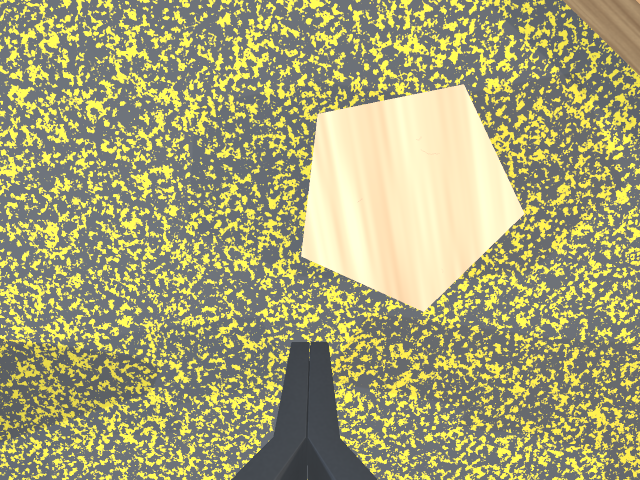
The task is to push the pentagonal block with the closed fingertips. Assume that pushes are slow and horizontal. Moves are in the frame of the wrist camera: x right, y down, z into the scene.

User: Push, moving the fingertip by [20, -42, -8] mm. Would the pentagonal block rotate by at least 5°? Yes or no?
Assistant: No

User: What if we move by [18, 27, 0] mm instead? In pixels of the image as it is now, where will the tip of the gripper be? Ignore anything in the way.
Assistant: [378, 471]
